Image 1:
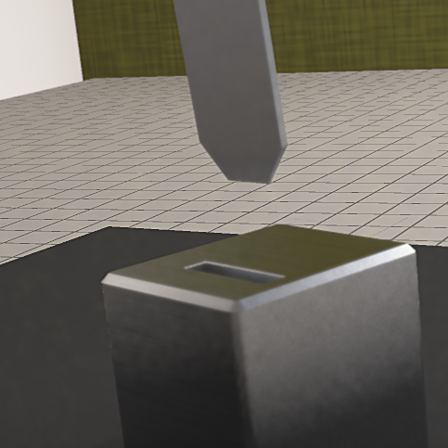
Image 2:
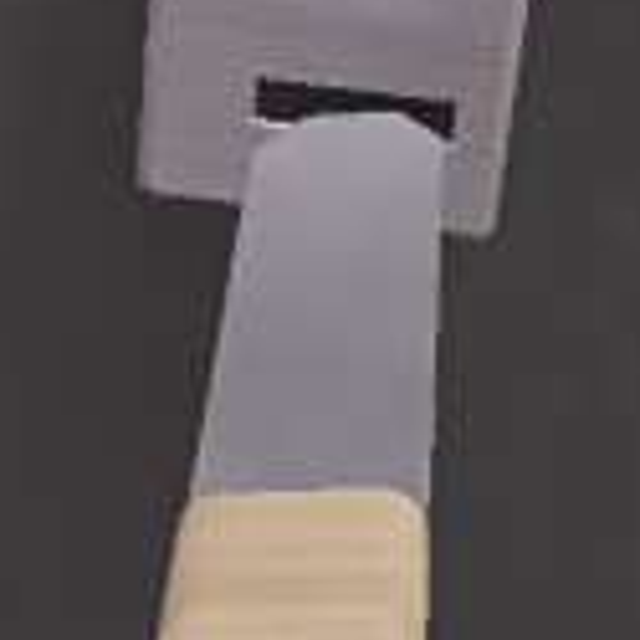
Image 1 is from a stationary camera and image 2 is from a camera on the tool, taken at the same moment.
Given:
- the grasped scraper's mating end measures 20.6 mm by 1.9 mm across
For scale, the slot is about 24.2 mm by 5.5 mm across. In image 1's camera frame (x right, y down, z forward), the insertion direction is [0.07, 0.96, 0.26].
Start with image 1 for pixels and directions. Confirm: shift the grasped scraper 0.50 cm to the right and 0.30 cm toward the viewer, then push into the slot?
Not yet. That move goes the wrong way. Swing the grasped scraper's tail end 4° to the right and 7° away from the viewer, pivoting on its tip. Turn it 11° clockwise, as seen from its tail end. Shift the grasped scraper 0.50 cm to the left and 0.30 cm toward the viewer. Then push it straight in.
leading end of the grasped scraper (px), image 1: (249, 181)
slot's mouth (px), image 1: (233, 272)
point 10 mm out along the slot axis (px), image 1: (228, 223)
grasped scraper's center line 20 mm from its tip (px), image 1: (232, 84)
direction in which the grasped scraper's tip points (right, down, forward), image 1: [0.11, 0.92, 0.39]
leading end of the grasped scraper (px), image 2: (352, 118)
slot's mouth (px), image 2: (354, 112)
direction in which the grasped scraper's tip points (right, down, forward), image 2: [0.10, -0.58, 0.81]
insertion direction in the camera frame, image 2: [0.14, -0.46, 0.88]
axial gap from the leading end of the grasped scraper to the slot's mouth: 1.75 cm
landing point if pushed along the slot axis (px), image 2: (366, 66)
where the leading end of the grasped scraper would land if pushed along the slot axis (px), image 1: (258, 265)

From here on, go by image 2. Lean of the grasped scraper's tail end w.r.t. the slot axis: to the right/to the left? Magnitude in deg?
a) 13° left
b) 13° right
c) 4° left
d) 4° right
d

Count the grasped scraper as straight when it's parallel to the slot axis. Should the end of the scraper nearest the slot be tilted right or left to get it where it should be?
right
